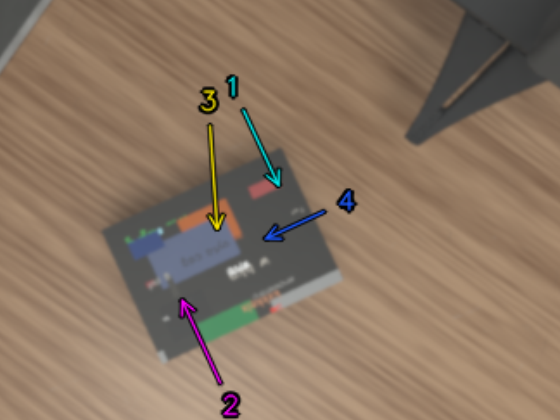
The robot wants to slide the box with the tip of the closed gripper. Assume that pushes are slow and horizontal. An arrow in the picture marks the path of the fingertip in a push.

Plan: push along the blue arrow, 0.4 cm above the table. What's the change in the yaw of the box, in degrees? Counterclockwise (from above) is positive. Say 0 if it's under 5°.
0
